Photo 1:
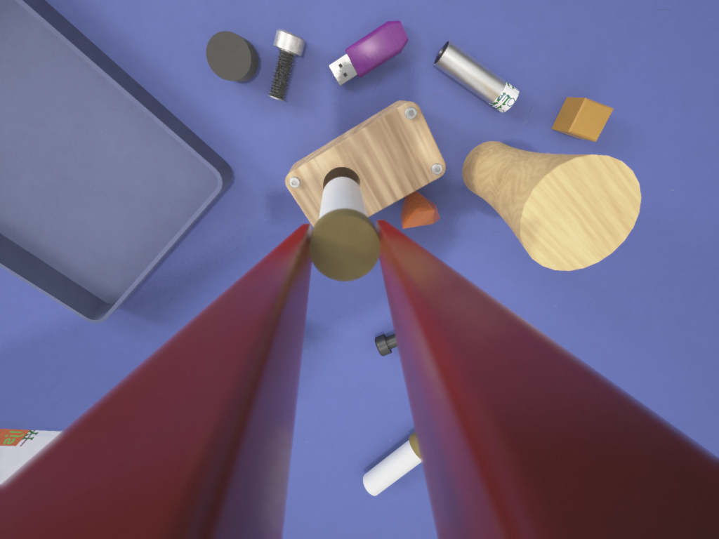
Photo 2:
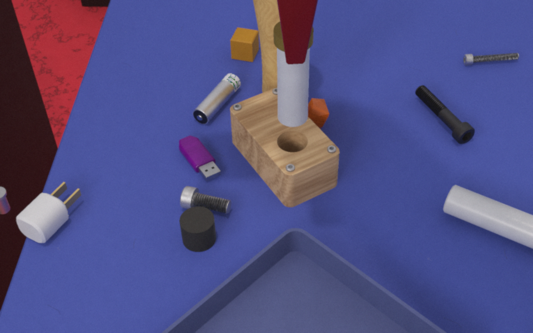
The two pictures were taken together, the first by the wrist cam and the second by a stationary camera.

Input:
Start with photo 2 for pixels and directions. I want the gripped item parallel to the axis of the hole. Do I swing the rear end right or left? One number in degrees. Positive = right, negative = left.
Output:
0
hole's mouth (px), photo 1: (342, 186)
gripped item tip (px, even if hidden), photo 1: (342, 196)
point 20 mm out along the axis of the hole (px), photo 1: (342, 195)
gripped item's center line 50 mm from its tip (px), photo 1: (343, 229)
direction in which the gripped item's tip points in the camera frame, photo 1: [-0.05, -0.42, 0.91]
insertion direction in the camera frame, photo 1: [-0.05, -0.42, 0.91]
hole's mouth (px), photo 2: (292, 141)
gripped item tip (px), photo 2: (292, 117)
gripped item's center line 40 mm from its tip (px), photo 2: (293, 70)
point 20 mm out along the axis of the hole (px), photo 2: (292, 119)
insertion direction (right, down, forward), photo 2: [0.02, 0.70, 0.72]
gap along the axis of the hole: 22.0 mm
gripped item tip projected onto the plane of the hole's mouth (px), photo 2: (292, 141)
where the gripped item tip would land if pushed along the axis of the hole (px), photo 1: (341, 186)
